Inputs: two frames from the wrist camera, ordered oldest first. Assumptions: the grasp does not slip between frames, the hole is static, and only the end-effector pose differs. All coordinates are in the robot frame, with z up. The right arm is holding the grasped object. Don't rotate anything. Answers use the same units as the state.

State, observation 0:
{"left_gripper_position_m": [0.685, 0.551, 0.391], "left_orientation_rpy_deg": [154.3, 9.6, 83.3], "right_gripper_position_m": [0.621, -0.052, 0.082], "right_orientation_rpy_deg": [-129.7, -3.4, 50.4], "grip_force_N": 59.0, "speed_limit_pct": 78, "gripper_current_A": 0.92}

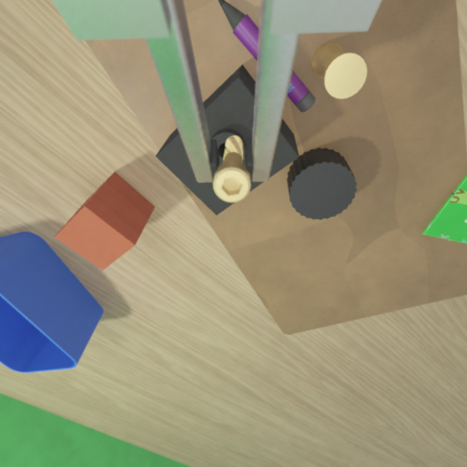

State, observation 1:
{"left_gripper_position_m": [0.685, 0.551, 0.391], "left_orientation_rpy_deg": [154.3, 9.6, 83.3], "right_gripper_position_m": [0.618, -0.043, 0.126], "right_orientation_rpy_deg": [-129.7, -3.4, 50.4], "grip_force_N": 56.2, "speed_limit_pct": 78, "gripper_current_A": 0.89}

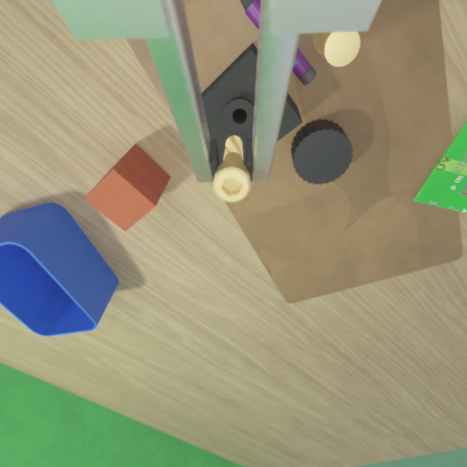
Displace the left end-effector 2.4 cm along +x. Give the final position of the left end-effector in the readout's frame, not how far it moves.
[0.709, 0.551, 0.391]

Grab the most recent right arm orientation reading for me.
[-129.7, -3.4, 50.4]
